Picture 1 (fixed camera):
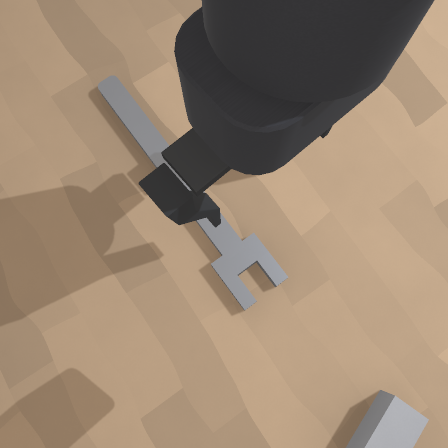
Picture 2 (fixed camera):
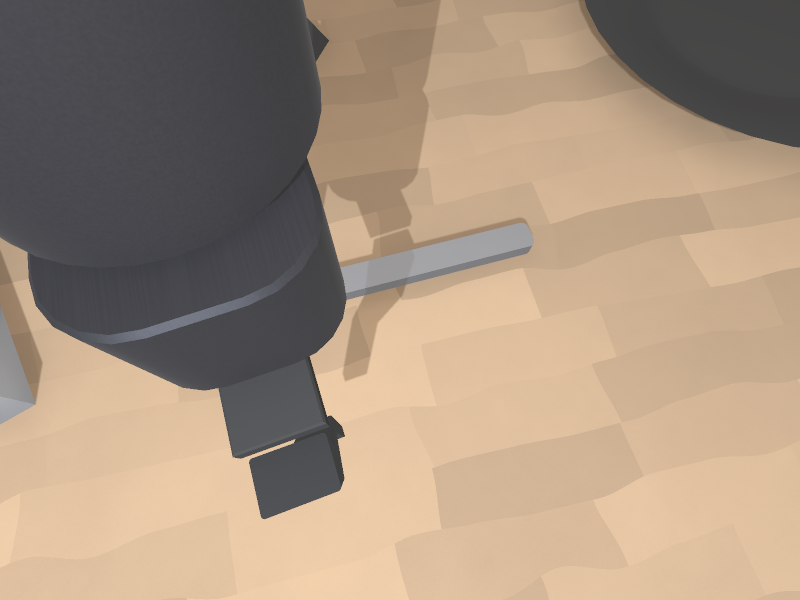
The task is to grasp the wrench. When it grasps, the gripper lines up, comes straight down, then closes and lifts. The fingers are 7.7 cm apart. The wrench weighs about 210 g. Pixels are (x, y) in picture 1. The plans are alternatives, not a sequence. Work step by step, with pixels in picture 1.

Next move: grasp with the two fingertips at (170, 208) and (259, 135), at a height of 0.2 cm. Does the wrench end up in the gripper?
Way in: clear.
The fingers overlap it by 0.7 cm from their tips.
Width at the pads: 1.4 cm
Once gripped, the pads press on it head-on.
Weight: about 210 g
Center of mass: (188, 191), 0.1 cm horizontally from the middle of where it's gripped
The pads can hold that.
Answer: Yes

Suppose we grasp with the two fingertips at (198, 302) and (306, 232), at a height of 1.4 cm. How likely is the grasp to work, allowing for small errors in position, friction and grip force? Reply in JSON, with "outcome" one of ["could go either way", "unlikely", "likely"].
Way in: clear.
Between the pads: nothing. They close 0.5 cm short of it.
Answer: {"outcome": "unlikely"}
